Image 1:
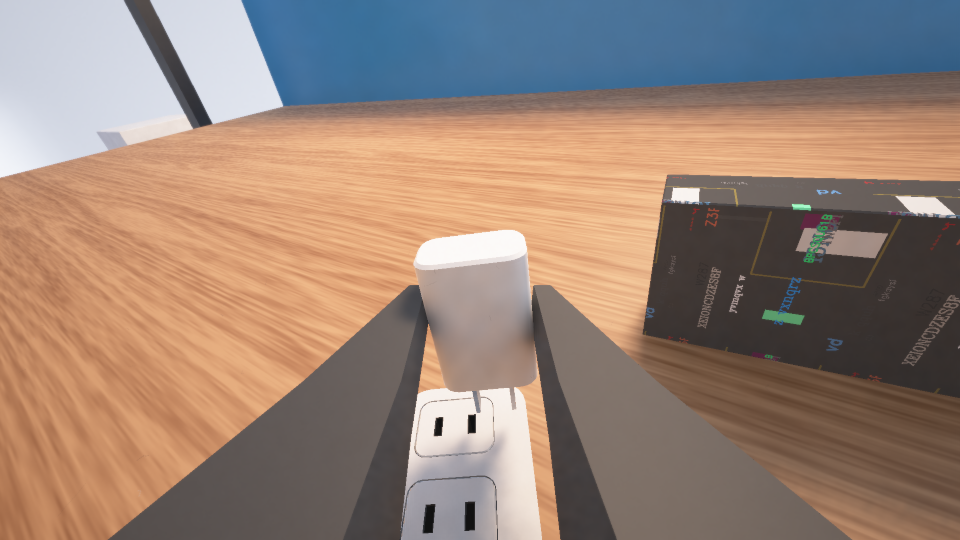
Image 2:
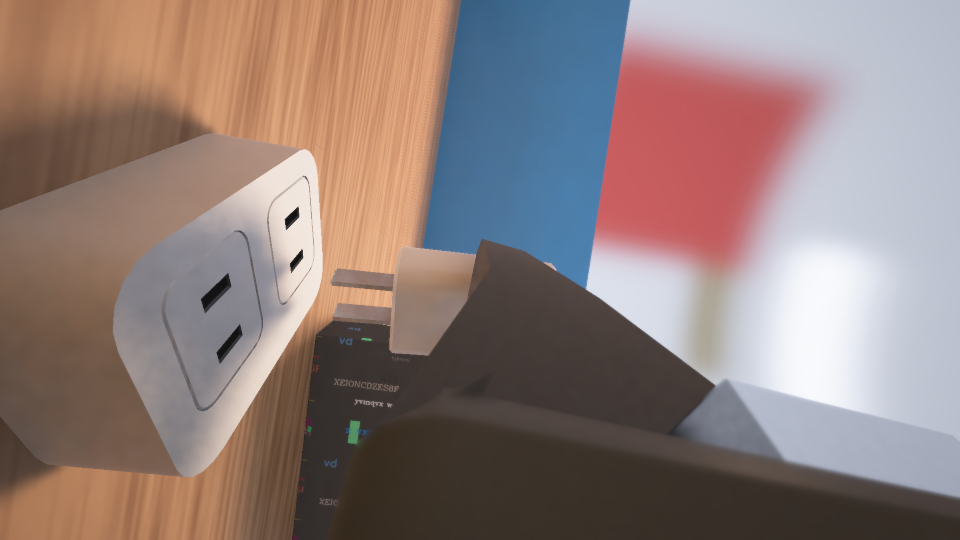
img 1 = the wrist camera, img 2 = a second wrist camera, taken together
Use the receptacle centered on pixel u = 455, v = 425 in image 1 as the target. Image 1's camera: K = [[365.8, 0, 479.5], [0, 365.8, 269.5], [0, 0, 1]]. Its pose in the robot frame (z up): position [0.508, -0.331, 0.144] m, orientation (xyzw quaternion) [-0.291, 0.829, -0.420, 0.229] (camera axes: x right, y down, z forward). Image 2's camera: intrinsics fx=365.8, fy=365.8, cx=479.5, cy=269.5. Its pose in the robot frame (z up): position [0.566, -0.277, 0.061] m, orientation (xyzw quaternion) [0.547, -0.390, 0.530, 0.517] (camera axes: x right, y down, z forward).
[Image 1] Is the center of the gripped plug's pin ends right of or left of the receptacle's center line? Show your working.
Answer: Leading end at (496, 404), receptacle at (455, 425)
Gap along the axis ≈ 9.2 mm
Pushed straight in, it lands at (499, 420)
Its miss has a component of 43.9 px right
Scale that way ≈ 2.67 px/mm
Offset = 43.9 / 2.67 = 16.4 mm
Final answer: Right

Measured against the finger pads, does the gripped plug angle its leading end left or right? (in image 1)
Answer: Right

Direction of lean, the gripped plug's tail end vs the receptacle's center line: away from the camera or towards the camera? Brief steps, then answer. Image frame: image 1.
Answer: If it were straight, the gripped plug would be seen about 37° from end-on
It's seen about 41° from end-on
Its tail end leans 41 - 37 = 4° away from the camera, so its leading end points towards the camera
Final answer: Away

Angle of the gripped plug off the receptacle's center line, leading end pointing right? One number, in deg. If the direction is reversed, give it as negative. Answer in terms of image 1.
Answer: -1

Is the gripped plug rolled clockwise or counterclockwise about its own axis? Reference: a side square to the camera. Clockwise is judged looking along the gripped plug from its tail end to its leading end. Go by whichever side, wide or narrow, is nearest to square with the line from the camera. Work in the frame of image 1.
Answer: Clockwise

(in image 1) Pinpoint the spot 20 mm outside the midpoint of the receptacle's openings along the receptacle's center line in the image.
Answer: (445, 390)

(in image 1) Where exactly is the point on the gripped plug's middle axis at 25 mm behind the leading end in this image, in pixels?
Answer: (487, 352)

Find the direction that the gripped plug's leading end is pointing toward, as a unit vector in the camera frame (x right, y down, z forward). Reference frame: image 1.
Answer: [0.14, 0.87, 0.48]

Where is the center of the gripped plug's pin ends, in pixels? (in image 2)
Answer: (333, 294)

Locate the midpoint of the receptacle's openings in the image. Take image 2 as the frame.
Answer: (294, 240)

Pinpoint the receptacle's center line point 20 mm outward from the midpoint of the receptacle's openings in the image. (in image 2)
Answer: (372, 252)

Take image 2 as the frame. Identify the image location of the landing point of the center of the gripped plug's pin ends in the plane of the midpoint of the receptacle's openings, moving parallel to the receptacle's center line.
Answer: (300, 289)
